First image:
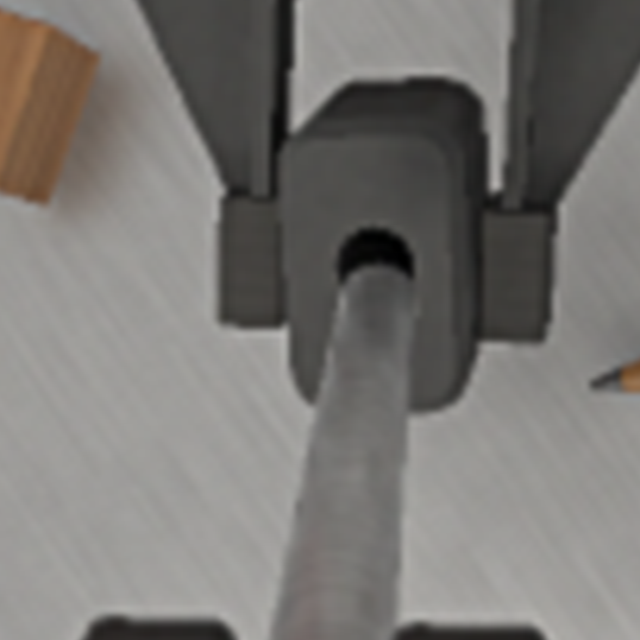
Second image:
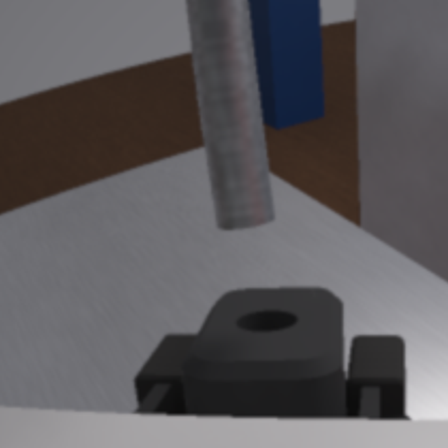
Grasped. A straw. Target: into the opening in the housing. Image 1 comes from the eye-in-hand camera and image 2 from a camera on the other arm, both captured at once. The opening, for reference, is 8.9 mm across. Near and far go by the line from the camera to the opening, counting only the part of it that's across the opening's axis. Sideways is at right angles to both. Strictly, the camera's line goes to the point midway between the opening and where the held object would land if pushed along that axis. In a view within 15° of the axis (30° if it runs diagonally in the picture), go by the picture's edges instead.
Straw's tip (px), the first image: (378, 302)
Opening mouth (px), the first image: (375, 265)
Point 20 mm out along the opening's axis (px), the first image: (349, 311)
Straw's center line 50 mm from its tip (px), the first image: (357, 448)
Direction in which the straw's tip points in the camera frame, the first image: [-0.11, -0.34, 0.93]
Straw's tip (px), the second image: (246, 222)
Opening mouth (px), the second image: (267, 320)
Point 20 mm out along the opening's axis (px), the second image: (259, 180)
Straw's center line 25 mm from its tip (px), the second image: (221, 40)
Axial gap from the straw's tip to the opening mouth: 14.1 mm
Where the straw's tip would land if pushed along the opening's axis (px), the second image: (252, 319)
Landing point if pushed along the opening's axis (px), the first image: (394, 270)
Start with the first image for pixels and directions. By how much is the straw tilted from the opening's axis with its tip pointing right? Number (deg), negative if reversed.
-4
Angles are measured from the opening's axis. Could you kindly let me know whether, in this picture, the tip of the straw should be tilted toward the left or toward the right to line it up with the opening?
The tip should be tilted toward the right.
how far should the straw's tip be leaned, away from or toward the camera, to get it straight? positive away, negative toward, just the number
-3°
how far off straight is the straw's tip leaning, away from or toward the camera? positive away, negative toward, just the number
+3°
